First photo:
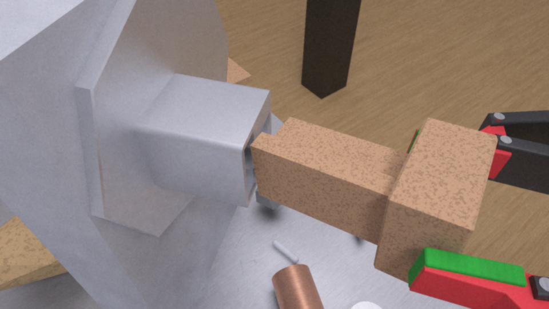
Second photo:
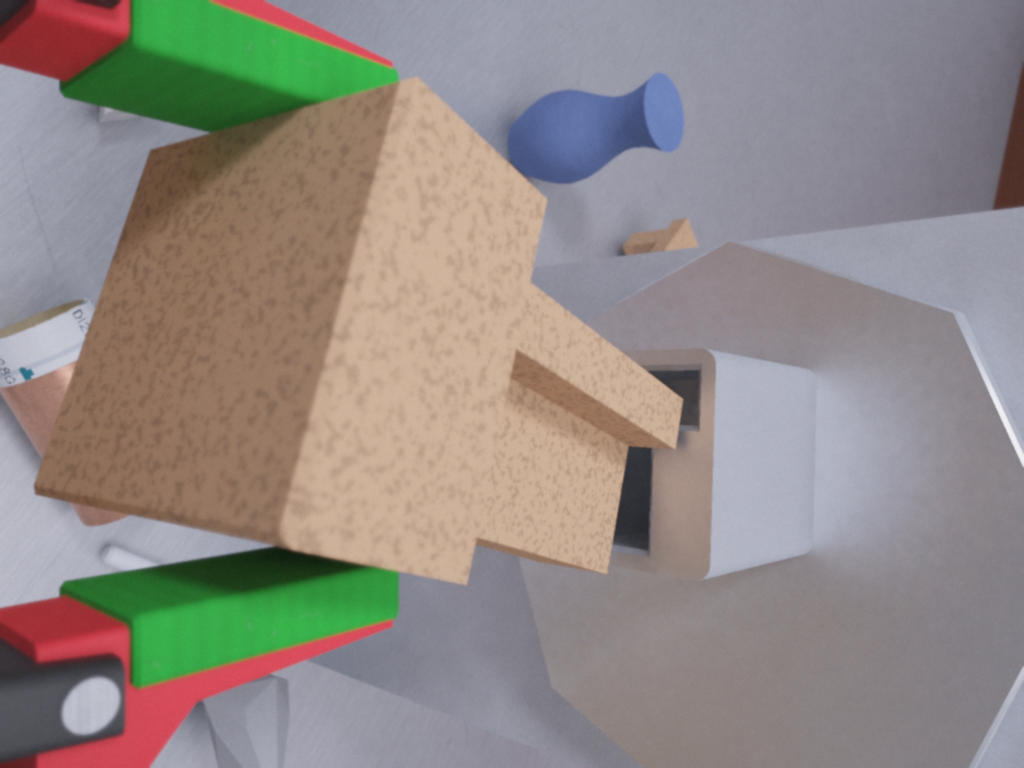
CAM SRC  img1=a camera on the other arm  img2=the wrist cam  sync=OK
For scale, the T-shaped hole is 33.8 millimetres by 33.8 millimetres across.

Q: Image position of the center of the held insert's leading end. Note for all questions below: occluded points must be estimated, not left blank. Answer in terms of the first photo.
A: (273, 148)
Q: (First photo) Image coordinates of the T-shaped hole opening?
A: (258, 149)
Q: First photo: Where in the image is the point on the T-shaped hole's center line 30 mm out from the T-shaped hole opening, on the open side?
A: (322, 163)
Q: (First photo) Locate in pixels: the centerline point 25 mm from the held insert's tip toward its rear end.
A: (321, 165)
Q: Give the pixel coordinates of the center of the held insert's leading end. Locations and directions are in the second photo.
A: (588, 480)
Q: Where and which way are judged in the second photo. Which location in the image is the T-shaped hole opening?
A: (615, 457)
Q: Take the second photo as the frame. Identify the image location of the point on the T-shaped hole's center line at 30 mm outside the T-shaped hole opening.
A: (513, 459)
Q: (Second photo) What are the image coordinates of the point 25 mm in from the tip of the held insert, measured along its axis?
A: (516, 446)
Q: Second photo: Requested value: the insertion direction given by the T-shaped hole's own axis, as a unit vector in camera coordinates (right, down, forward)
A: [0.66, 0.06, 0.75]
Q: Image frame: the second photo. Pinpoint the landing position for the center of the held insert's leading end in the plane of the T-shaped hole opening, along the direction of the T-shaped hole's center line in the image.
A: (606, 479)
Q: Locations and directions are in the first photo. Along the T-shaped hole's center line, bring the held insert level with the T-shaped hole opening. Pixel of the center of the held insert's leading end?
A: (261, 146)
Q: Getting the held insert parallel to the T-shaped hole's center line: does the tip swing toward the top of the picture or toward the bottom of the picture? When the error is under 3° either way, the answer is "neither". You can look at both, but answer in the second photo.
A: up
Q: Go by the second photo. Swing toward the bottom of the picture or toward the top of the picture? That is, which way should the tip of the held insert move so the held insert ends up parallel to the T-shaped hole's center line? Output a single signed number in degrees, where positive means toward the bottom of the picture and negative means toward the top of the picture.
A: -14
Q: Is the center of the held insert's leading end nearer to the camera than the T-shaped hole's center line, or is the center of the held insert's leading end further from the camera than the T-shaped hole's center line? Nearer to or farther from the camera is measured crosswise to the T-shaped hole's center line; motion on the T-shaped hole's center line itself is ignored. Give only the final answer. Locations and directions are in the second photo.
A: further
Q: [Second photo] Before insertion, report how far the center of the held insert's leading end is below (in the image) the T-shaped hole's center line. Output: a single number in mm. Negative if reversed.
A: 4.1
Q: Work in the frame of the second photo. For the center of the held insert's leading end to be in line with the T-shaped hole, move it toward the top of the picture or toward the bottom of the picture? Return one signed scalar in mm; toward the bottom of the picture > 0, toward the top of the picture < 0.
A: -4.1
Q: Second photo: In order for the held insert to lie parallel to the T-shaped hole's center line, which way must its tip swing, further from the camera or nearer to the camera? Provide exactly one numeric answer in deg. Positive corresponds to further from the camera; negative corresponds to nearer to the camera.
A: -7
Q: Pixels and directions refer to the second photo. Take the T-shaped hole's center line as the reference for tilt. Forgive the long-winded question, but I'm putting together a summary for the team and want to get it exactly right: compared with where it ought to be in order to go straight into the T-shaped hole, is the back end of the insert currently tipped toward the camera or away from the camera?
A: Toward
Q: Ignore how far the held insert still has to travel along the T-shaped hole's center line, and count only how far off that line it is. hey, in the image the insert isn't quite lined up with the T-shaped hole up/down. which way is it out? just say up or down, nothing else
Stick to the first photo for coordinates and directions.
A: up
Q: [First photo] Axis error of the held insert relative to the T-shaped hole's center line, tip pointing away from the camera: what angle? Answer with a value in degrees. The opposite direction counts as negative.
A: 14
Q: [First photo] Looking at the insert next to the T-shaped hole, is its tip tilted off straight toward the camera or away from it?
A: Its tip is tilted off away from the camera.
